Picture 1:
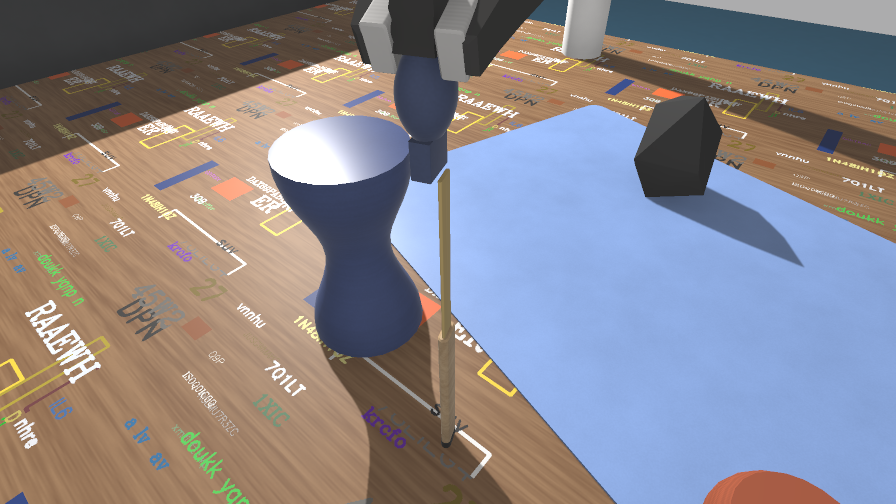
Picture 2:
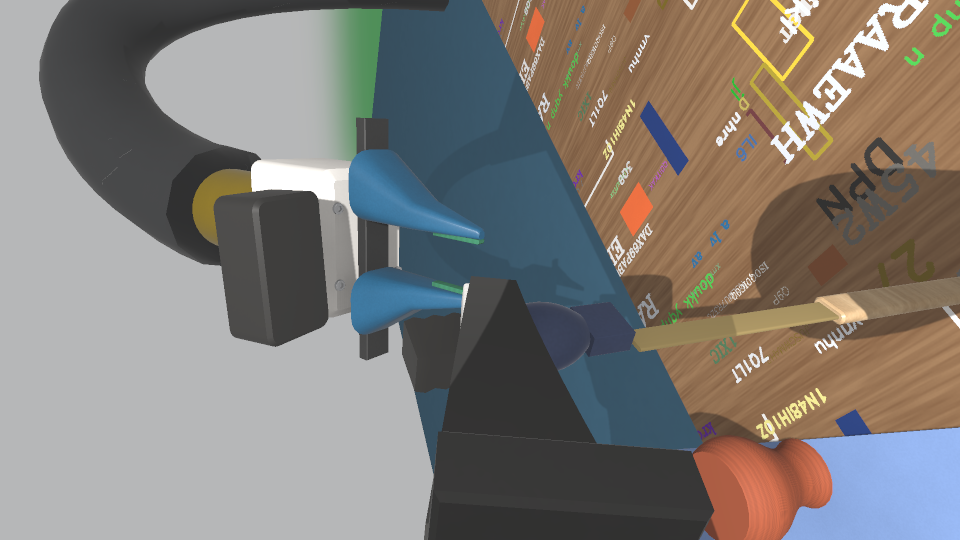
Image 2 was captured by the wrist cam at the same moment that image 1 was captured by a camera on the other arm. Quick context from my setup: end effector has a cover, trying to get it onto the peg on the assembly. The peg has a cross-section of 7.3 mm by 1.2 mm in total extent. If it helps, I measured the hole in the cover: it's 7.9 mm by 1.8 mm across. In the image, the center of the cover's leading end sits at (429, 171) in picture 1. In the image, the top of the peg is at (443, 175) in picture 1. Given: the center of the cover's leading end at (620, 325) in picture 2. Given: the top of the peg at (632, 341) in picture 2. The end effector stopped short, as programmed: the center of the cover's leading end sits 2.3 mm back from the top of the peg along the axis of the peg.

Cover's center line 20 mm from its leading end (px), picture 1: (426, 97)
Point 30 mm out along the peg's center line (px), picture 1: (441, 60)
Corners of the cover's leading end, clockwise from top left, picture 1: (428, 158), (447, 162), (431, 185), (410, 181)
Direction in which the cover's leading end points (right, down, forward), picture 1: [0.02, 0.76, 0.65]
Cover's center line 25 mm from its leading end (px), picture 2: (524, 339)
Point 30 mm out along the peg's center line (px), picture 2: (516, 359)
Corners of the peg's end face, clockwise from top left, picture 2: (624, 330), (641, 348), (639, 352), (623, 333)
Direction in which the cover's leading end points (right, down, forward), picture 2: [0.94, -0.09, 0.34]
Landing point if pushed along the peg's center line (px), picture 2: (628, 324)
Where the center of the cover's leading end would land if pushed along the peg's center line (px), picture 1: (429, 179)
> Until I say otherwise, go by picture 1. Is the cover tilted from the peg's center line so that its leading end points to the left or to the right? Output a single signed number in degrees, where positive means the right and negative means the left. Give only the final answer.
0
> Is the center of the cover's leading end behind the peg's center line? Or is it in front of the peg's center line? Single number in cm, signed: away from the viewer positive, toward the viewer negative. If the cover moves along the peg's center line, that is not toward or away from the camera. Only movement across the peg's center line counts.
-0.2
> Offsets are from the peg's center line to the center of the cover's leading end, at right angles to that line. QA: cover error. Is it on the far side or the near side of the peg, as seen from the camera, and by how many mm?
Near side, 2 mm
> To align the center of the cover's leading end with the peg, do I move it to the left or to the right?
Right
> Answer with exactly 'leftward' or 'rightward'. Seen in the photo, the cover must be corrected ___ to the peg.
rightward
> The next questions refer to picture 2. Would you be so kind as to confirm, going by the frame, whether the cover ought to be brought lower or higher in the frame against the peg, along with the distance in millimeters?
Lower, 4 mm
